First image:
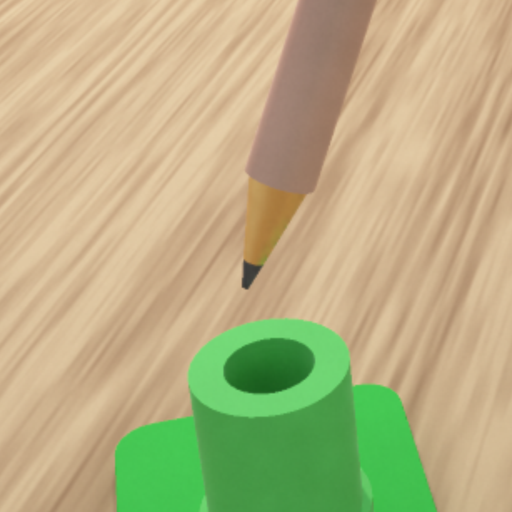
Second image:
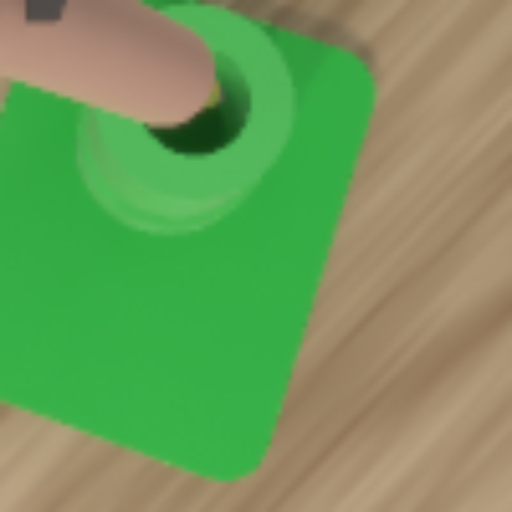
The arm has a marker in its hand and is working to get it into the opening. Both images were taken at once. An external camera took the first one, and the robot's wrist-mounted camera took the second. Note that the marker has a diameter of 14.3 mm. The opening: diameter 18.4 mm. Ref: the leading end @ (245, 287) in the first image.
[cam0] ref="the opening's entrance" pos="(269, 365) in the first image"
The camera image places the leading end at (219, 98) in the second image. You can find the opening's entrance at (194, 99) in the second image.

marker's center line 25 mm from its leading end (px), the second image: (159, 72)

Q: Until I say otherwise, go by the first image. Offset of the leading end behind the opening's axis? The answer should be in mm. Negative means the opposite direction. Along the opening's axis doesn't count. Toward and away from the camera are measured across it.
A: 2

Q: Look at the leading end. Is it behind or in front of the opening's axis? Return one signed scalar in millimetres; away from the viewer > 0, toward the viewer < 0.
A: 2
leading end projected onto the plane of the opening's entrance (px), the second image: (206, 116)
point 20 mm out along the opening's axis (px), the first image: (258, 281)
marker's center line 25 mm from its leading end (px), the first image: (282, 170)
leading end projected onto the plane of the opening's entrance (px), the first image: (254, 362)

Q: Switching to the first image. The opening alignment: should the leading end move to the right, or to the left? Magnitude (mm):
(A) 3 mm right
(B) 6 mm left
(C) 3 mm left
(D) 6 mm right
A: A
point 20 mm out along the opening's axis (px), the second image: (208, 77)

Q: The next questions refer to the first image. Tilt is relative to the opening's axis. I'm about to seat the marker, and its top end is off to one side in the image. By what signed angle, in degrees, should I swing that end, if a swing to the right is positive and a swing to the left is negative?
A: -23°

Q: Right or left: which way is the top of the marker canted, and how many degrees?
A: Right, 23 degrees
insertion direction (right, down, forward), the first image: [0.03, 0.90, 0.44]

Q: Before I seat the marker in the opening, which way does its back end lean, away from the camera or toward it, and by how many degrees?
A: Away from the camera, by 10 degrees.

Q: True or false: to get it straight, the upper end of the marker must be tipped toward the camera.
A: True

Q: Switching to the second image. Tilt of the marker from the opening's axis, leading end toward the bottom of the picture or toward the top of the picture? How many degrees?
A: 0°
